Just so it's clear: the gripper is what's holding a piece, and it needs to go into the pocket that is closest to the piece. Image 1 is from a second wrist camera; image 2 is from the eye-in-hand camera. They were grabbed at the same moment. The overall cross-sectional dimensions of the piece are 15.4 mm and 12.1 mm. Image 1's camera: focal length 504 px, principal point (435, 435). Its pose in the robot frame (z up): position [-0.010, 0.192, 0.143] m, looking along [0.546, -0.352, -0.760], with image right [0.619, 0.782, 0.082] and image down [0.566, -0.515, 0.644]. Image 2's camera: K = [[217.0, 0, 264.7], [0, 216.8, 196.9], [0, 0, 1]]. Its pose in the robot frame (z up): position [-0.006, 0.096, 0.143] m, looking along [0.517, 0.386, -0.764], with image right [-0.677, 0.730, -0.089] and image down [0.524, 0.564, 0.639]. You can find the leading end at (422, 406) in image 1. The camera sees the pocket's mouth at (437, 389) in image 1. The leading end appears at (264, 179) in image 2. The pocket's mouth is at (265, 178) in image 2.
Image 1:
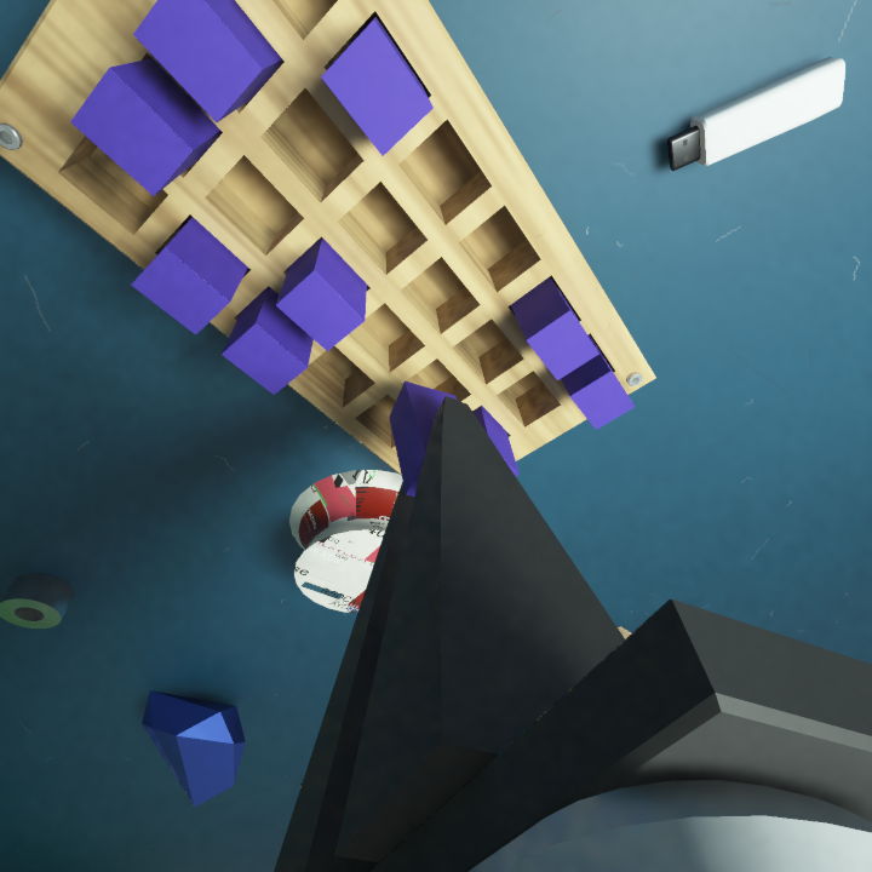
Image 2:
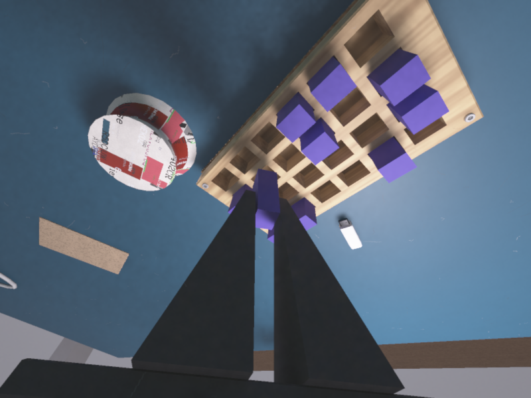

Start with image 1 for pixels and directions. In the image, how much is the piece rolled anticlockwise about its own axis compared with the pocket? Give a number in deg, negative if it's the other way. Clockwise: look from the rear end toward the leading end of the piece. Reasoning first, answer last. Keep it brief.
Across its leading end, its midline runs from (396, 399) to (446, 412)
Matched to the pocket, that would run from (404, 389) to (438, 422)
So it's rolled about 27° anticlockwise
So: 27
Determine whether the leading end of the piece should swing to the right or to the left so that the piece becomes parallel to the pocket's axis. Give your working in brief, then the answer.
Leading end at (422, 406)
10 mm back along its center line: (428, 425)
If it were straight, that would be at (424, 428)
The difference has a component of 4.4 px to the right
At about 3.75 px/mm, that's 4.4 / 3.75 = 1.2 mm
Its rear end leans asin(1.2 / 10) = 7° that way, so its leading end points to the left
So: Right
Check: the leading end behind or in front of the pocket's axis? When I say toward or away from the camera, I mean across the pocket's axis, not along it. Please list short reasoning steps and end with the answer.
Image 1: leading end at (422, 406), pocket at (437, 389)
Image 2: leading end at (264, 179), pocket at (265, 178)
Let g be the gap along the axis, d the offset away from image 1's camera, and s the offset to the right in image 1
s ≈ -4.9 mm
In image 1 it looks 4.0 mm out along the axis: 0.58 g + 0.82 d + 0.02 s = 4.0
In image 2 it looks -0.6 mm across the axis (right is positive): -0.93 d + 0.36 s = -0.6
Solving: g = 8.8 mm, d = -1.3 mm
So: In front
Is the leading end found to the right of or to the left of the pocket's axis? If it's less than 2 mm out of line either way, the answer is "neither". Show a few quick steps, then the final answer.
Leading end at (422, 406), pocket at (437, 389)
Gap along the axis ≈ 8.9 mm
Pushed straight in, it lands at (420, 388)
Its miss has a component of 16.5 px to the left
Scale that way ≈ 3.37 px/mm
Offset = 16.5 / 3.37 = 4.9 mm
So: Left
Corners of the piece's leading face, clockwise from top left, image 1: (404, 380), (455, 395), (438, 429), (389, 416)
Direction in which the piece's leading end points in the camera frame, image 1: [-0.19, -0.57, 0.80]
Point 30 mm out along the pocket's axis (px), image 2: (261, 207)
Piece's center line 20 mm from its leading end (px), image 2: (264, 202)
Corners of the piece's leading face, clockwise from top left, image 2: (258, 168), (276, 172), (270, 189), (252, 186)
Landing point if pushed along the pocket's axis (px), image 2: (265, 172)
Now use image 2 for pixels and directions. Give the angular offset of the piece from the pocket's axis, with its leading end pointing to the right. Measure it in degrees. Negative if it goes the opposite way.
-7
